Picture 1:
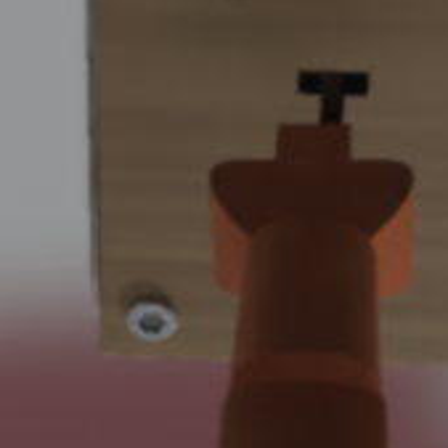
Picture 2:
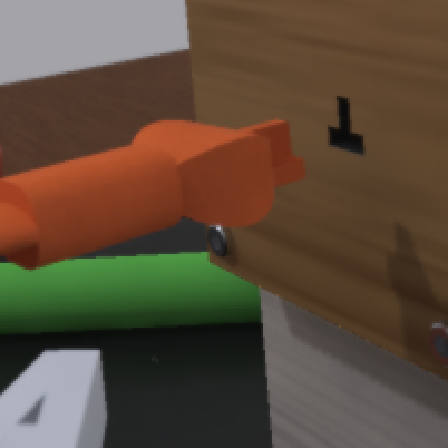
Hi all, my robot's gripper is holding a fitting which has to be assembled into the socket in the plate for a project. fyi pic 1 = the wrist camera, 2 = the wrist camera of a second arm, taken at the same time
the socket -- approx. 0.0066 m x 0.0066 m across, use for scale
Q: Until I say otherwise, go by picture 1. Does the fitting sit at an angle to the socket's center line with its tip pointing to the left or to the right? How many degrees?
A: 3 deg right
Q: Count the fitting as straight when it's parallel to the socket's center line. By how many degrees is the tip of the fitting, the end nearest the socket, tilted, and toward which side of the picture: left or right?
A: 3° to the right
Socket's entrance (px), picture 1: (332, 103)
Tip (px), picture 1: (315, 153)
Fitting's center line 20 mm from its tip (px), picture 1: (309, 284)
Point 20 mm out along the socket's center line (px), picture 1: (341, 213)
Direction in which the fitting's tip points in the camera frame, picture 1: [0.04, -0.43, 0.90]
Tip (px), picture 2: (286, 146)
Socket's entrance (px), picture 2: (344, 124)
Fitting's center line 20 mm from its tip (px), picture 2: (136, 189)
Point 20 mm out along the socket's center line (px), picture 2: (205, 162)
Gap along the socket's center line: 10.2 mm
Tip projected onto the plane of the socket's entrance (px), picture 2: (354, 127)
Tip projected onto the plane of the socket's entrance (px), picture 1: (312, 101)
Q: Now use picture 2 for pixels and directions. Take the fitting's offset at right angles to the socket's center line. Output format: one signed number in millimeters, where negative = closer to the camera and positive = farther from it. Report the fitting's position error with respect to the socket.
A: -1.7
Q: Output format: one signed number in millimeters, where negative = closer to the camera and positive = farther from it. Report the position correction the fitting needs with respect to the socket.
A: 1.7
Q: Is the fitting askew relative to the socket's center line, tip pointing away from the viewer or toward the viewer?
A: Away
